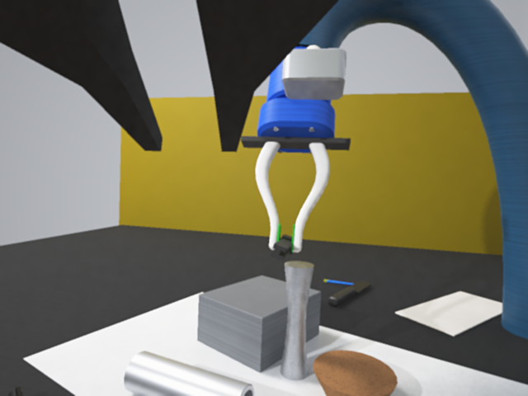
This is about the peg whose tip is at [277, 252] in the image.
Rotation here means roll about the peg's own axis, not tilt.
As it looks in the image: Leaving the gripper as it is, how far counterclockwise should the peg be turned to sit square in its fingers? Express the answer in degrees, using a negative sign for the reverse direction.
16

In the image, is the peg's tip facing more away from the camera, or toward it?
toward

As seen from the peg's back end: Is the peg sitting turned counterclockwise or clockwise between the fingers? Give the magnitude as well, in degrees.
counterclockwise, 16°

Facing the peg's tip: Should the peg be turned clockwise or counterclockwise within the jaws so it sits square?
counterclockwise
